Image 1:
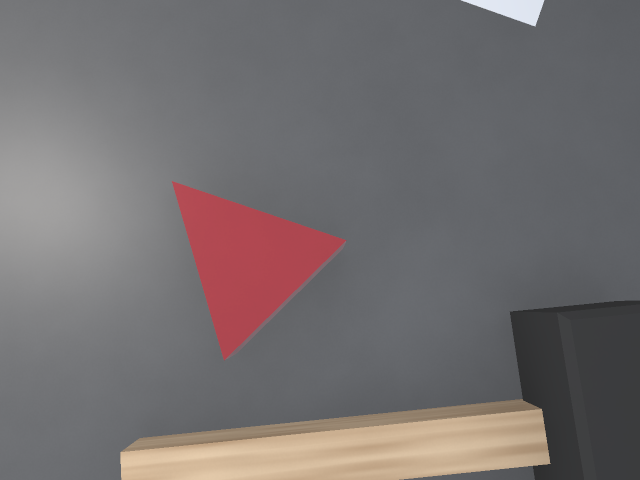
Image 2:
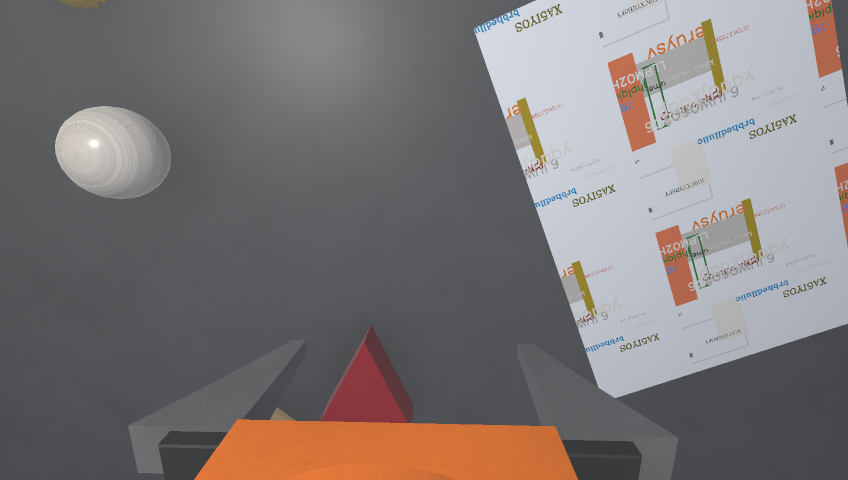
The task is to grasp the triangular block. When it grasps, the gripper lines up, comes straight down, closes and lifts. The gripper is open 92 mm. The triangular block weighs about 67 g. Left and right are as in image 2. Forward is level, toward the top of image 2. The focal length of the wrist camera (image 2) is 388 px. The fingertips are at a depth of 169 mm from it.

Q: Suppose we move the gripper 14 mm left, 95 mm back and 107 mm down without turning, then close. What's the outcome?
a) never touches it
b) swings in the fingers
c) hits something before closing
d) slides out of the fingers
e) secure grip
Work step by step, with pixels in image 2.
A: Open fingertips: [343, 387] and [463, 390]
Their height above the table: 18 mm
Way in: a finger hits the triangular block at [334, 396].
Answer: c

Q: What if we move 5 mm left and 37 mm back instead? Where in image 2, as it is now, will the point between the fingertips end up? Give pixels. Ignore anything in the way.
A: [400, 420]

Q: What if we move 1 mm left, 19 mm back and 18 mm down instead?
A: [411, 364]

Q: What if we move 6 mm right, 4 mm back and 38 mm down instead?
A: [426, 318]

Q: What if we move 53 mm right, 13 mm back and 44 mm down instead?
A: [513, 329]
